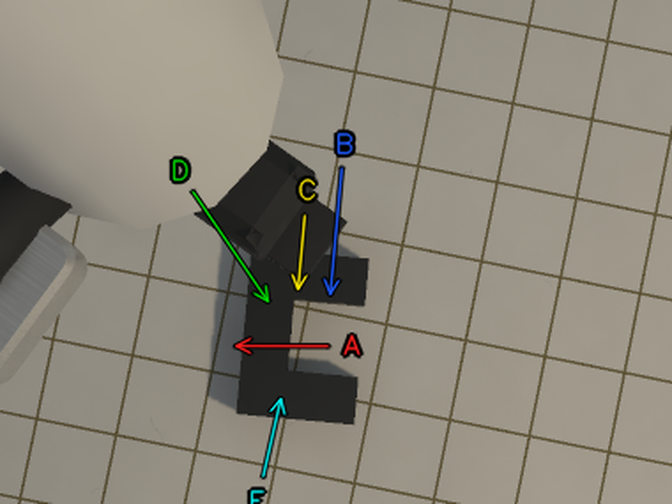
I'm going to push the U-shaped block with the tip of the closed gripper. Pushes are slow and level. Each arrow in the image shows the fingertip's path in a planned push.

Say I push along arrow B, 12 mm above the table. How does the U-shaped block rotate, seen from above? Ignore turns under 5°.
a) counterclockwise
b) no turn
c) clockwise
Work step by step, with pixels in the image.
The push goes from (341, 168) to (330, 293).
In the image, it goes mostly down.
The center of mass is at (294, 335).
The push's line passes right of the center of mass.
Pushing down, right of the center of mass, turns it clockwise.
Answer: c
